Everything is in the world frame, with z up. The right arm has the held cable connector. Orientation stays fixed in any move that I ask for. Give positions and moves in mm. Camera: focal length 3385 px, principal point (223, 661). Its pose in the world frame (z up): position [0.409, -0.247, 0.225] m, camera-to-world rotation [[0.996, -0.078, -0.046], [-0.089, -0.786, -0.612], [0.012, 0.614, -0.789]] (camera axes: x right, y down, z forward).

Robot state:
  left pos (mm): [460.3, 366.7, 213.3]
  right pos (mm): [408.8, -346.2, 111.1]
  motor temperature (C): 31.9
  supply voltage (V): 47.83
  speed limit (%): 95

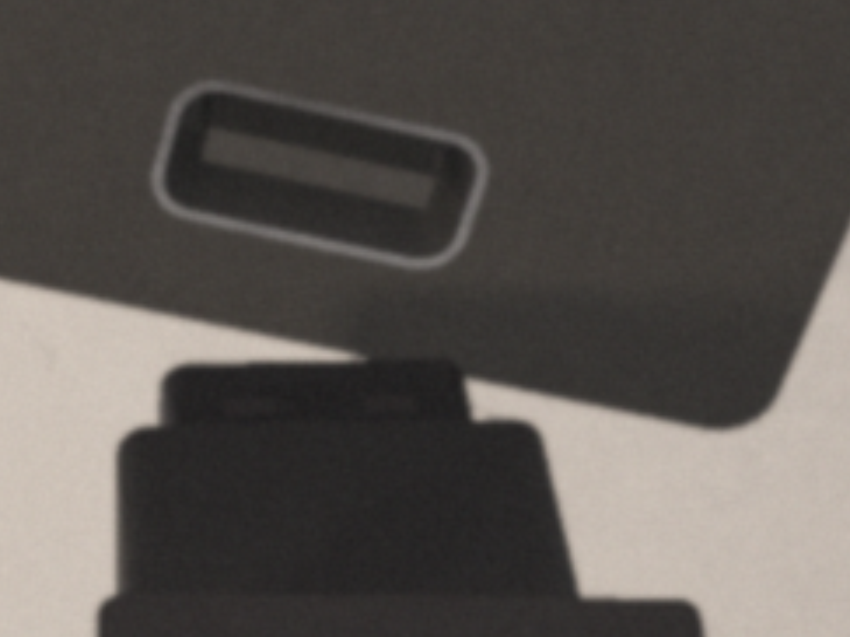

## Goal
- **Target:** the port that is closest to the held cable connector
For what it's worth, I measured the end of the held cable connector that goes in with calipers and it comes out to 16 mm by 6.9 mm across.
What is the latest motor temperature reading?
31.9 C
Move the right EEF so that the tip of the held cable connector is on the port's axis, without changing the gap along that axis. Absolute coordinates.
[410.2, -340.6, 111.1]
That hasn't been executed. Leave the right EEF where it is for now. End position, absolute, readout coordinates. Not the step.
[408.8, -346.2, 111.1]
